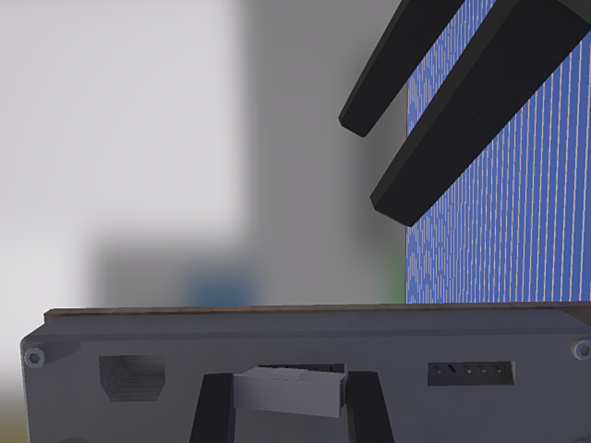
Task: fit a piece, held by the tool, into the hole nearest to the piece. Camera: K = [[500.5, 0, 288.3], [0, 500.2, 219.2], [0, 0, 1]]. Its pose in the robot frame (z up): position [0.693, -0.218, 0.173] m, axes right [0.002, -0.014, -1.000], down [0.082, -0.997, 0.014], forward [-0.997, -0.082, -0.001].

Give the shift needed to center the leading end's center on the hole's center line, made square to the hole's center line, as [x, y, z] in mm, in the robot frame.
[-0.1, -2.9, -0.7]
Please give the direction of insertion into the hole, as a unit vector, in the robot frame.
[-1.00, 0.04, 0.00]
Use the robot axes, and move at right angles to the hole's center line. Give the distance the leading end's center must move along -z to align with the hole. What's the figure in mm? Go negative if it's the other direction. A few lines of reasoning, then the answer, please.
Move right ≈ 0.6 mm, along [0.00, 0.05, -1.00]
Move to the far side ≈ 3.0 mm, along [-0.04, -1.00, -0.05]
z: 0.6 × -1.0 + 3.0 × -0.05 = -0.8 mm
Answer: 0.8
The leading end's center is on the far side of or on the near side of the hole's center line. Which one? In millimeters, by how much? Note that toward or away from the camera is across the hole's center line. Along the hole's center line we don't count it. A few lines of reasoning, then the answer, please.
Leading end at [300, 383], hole at [302, 376]
Gap along the axis ≈ 10.6 mm
Pushed straight in, it lands at [299, 366]
Its miss has a component of 10.2 px to the near side
Scale that way ≈ 3.45 px/mm
Offset = 10.2 / 3.45 = 3.0 mm
Answer: near side, 3.0 mm
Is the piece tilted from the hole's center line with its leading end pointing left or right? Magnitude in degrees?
right, 16°
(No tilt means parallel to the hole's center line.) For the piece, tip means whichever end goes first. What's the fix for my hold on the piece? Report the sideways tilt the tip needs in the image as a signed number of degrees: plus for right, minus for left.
-16°
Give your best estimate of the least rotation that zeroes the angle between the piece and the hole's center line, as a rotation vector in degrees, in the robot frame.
[1, 16, -14]
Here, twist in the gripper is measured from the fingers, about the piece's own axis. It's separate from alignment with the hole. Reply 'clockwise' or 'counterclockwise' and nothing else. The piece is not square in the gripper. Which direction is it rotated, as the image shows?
clockwise
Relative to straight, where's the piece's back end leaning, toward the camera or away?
It's leaning toward the camera.
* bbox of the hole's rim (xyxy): [258, 363, 345, 388]
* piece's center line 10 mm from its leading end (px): [289, 391]
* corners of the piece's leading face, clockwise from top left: [256, 366], [347, 373], [346, 401], [255, 392]
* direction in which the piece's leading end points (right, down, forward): [0.28, 0.11, 0.95]
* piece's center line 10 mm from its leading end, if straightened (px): [301, 402]
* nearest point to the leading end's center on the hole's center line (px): [303, 394]
